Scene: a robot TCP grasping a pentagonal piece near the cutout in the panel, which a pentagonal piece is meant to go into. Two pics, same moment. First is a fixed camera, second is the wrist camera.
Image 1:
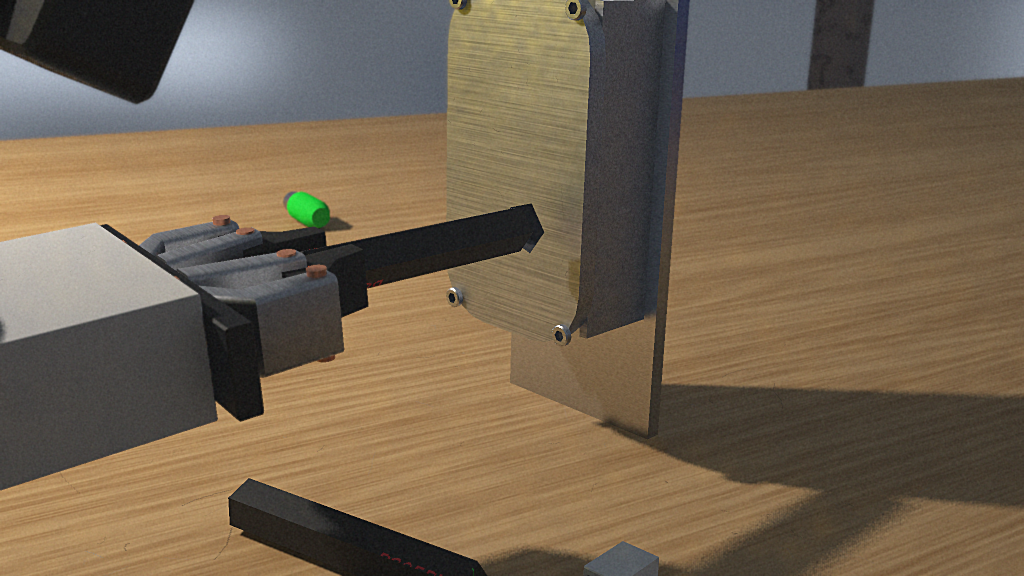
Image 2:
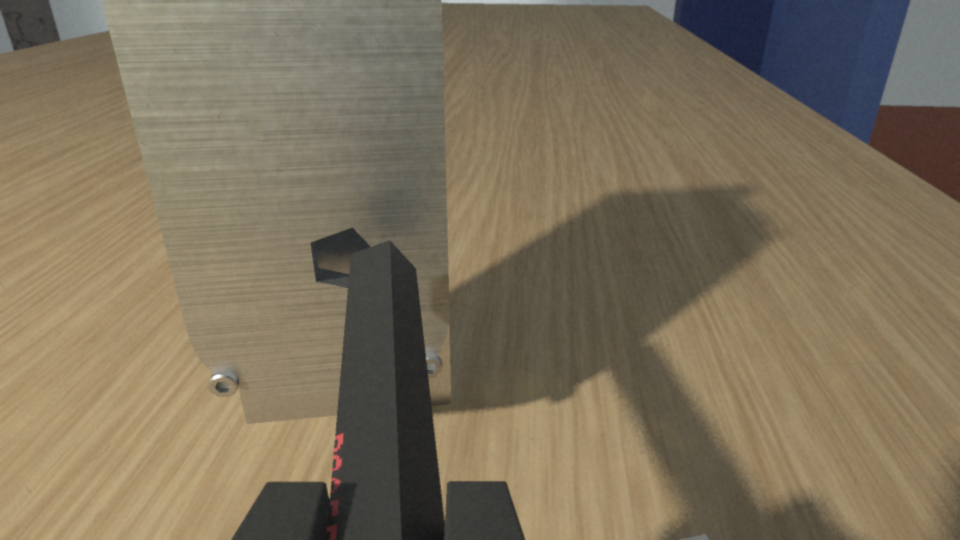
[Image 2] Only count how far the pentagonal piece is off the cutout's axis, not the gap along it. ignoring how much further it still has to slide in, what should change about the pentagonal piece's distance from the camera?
make it farther

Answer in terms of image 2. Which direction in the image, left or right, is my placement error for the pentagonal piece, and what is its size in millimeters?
Right, 7.9 mm

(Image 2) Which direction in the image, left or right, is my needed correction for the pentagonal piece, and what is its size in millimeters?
Left, 7.9 mm

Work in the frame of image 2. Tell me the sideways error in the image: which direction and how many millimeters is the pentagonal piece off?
Right, 7.9 mm
